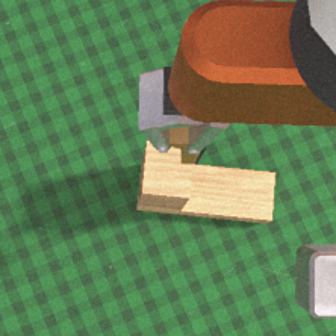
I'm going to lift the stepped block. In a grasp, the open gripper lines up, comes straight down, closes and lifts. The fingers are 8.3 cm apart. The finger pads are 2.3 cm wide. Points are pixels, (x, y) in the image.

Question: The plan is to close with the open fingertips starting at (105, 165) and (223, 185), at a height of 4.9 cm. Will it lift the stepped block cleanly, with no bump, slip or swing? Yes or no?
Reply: Yes
